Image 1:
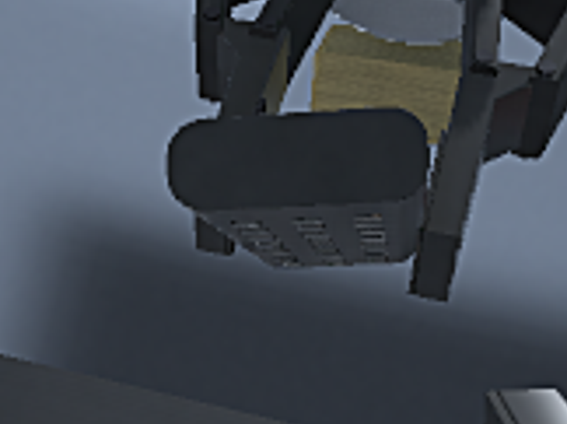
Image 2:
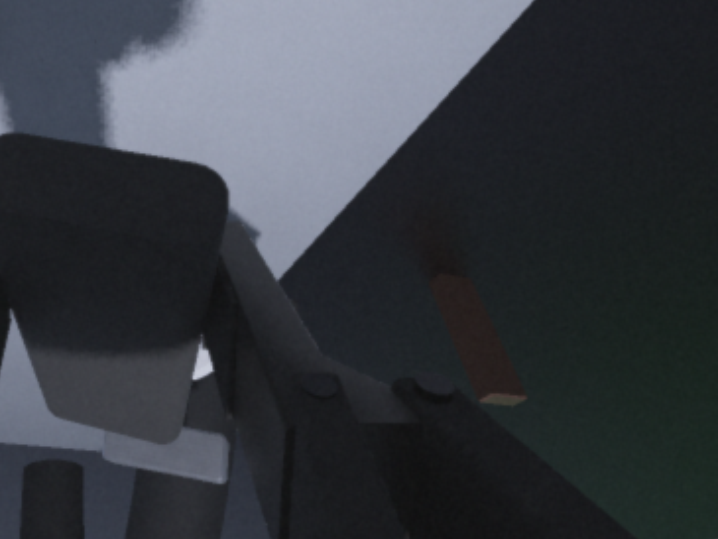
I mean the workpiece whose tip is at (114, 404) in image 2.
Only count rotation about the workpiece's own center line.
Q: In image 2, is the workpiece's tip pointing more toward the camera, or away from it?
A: away
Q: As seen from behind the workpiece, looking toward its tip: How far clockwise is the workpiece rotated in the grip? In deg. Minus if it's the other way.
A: 15
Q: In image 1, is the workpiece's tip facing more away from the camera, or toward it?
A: toward
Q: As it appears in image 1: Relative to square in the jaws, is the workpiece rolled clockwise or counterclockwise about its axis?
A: counterclockwise
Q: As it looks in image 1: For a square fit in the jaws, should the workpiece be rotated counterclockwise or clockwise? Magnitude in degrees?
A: 15 deg clockwise
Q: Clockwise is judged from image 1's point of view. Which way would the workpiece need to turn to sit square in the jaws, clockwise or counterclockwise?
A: clockwise
